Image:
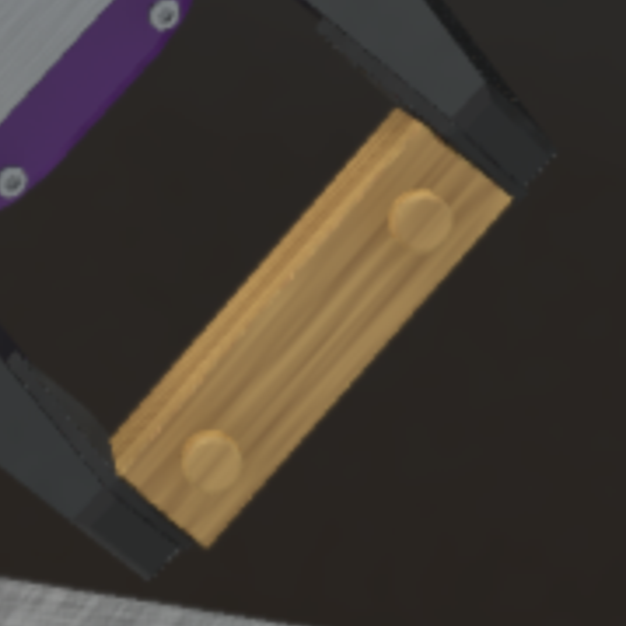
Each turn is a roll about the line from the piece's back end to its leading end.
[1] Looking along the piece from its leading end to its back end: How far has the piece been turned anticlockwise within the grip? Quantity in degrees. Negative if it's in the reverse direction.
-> 3
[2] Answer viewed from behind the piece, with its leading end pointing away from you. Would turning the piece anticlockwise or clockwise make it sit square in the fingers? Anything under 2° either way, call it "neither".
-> anticlockwise
